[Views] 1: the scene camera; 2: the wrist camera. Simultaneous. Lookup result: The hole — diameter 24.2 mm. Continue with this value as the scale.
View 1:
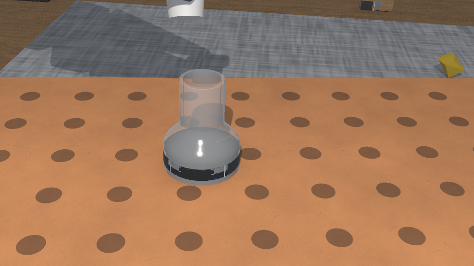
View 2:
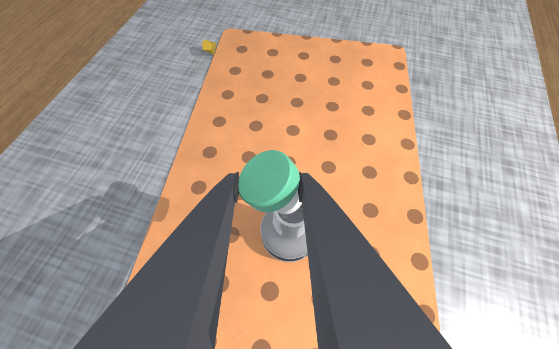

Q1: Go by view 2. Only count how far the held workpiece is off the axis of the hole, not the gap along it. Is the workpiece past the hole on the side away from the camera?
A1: No
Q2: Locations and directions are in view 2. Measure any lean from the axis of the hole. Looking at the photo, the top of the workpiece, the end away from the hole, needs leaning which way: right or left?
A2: right
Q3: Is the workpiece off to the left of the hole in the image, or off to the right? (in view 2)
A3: It's off to the left.
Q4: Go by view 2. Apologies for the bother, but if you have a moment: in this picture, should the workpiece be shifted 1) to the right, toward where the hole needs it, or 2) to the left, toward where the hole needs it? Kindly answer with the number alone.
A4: 1
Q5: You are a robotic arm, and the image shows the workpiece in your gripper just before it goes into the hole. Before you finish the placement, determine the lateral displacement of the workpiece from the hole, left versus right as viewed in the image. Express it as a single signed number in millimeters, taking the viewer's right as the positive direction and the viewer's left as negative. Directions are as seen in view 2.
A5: -4.1 mm
